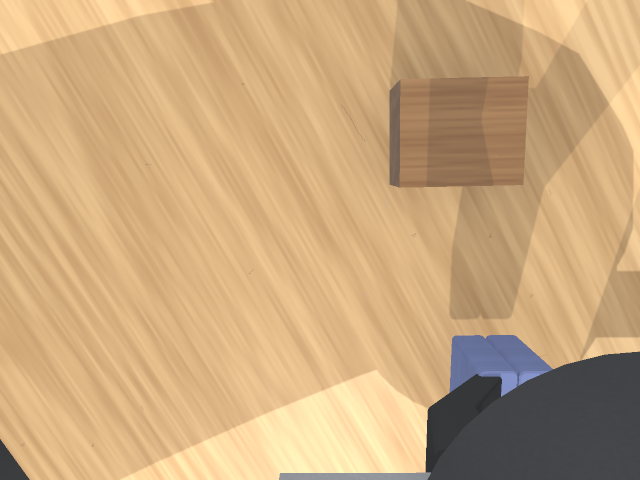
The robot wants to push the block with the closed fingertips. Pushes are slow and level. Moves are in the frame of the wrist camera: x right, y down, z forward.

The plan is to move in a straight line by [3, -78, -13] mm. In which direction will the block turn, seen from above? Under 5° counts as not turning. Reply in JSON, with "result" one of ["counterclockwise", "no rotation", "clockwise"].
{"result": "counterclockwise"}

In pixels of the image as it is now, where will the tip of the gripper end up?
[508, 119]

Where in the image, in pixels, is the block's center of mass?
[452, 135]

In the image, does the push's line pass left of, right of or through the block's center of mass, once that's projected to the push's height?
Right of it
